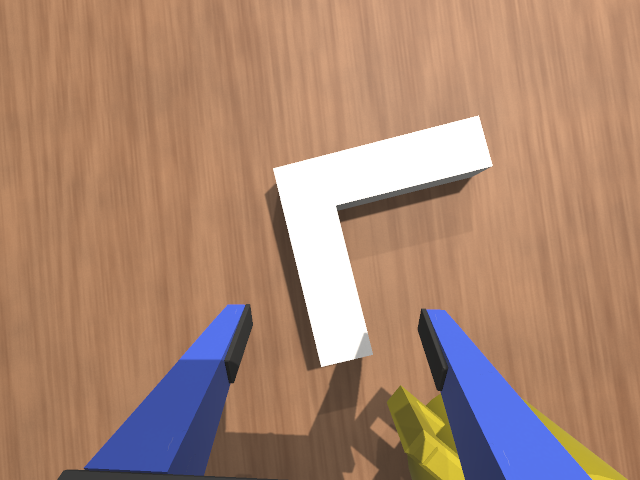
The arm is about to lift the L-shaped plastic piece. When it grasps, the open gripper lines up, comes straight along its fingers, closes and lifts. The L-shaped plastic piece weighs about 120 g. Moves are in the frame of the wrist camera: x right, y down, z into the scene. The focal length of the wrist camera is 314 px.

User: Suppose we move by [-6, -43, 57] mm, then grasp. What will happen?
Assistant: It's held firmly, and lifts cleanly.
